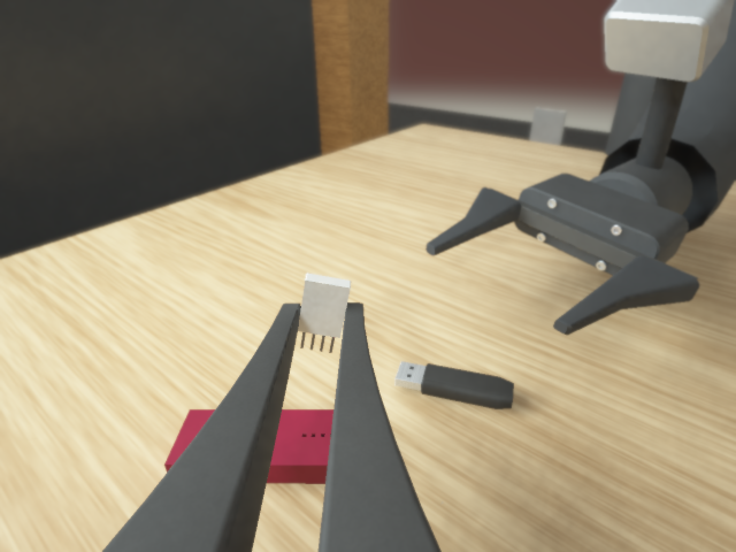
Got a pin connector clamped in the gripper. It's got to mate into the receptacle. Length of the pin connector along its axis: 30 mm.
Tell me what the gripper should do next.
Swing the pin connector's rear end 12 deg left, pivoting on its tip. Shift the pin connector 0.0021 m left and 0.0115 m toward the camera. Then slide it straight in.
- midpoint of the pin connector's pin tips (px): (316, 349)
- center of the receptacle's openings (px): (318, 435)
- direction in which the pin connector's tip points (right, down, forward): [-0.19, 0.85, 0.49]
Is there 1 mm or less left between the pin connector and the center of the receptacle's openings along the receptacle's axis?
no
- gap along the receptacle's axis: 0.0314 m
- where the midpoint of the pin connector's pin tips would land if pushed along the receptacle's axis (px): (321, 411)
